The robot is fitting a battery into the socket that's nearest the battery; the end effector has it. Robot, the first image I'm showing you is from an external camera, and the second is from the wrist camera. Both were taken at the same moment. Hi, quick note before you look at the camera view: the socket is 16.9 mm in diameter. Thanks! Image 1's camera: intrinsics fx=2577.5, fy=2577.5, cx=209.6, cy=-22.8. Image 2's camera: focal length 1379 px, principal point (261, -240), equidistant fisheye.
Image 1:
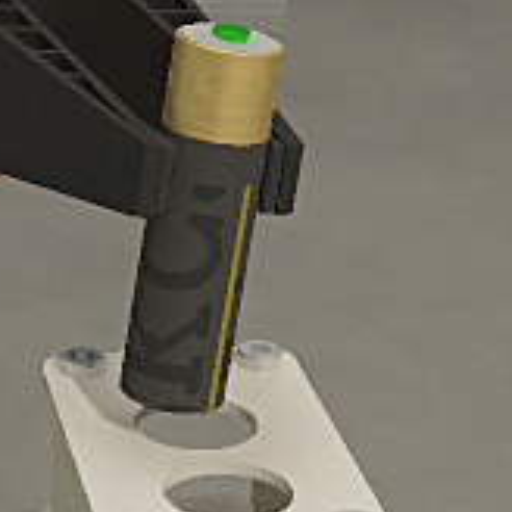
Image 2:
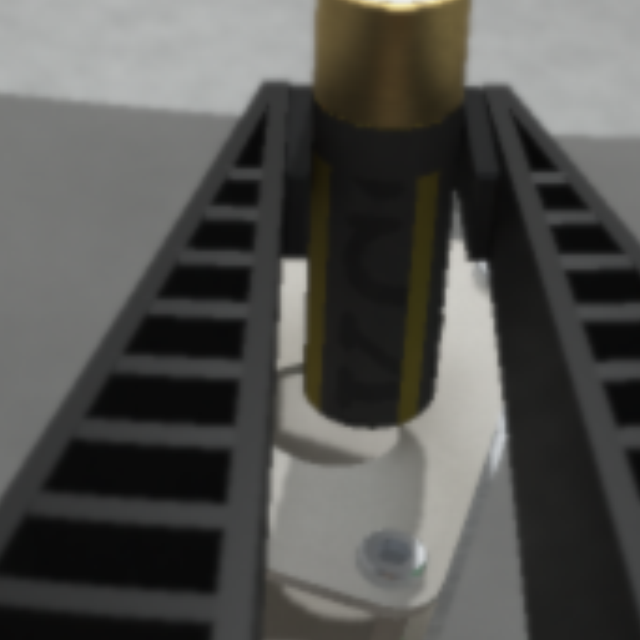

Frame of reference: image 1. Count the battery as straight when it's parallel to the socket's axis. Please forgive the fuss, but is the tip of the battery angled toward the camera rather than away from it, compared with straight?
Yes
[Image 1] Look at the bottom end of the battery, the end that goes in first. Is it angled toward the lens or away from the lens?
toward
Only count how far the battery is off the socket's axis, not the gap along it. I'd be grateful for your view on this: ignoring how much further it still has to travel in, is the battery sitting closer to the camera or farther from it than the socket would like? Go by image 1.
closer
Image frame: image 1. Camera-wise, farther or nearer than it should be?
Nearer
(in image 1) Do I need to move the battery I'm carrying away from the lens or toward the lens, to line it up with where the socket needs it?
I need to move it away from the lens.
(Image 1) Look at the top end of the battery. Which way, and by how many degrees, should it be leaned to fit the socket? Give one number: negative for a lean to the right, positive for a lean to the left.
+6°
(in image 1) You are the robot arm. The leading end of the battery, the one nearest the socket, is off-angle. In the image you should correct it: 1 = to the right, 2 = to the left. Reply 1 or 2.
1
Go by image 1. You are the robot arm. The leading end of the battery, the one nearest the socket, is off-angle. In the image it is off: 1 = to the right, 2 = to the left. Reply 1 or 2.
2
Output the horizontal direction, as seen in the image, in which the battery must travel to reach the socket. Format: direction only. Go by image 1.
right
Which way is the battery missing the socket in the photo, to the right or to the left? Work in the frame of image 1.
It's missing it to the left.
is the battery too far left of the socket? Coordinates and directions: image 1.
yes
